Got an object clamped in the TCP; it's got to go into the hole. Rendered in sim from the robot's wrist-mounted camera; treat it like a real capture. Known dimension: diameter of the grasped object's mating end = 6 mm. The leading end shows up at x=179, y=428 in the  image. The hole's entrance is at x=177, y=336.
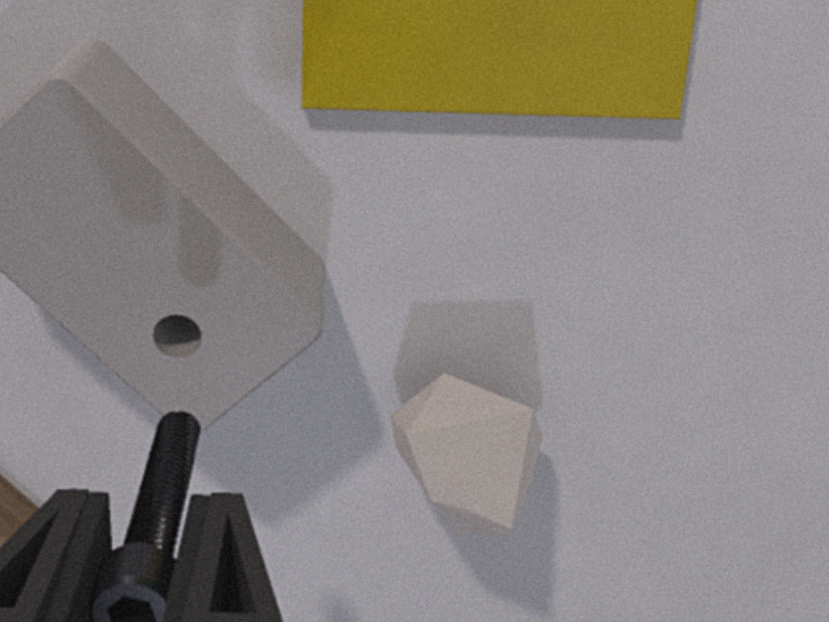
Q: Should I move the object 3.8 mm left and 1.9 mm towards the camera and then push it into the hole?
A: Yes. It's already straight, so go ahead.
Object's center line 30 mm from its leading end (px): x=137, y=592
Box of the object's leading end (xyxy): [157, 409, 201, 446]
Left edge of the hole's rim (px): x=153, y=330
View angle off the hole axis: 30 deg
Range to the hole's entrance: 16.1 cm
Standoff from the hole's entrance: 19.5 mm
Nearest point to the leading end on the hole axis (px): x=155, y=408
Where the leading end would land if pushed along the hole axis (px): x=198, y=353
